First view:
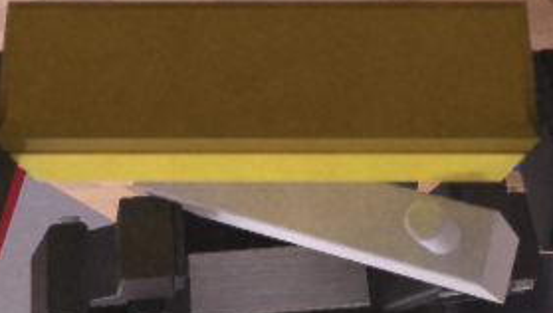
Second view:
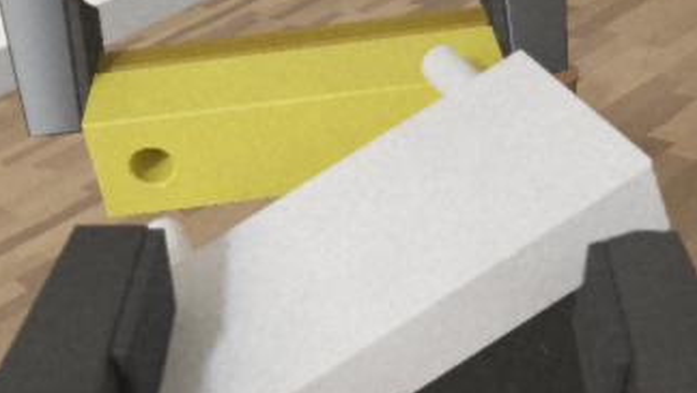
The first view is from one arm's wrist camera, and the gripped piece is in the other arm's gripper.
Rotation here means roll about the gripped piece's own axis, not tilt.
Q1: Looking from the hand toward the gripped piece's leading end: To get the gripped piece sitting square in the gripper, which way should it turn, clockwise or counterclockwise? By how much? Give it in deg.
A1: clockwise, 23°
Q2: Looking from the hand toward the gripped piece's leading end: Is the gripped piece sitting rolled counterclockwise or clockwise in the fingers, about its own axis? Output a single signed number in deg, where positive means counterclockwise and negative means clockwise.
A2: 23
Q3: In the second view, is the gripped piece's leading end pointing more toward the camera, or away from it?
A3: away
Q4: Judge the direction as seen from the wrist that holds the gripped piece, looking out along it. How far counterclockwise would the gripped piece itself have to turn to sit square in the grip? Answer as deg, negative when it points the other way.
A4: -23
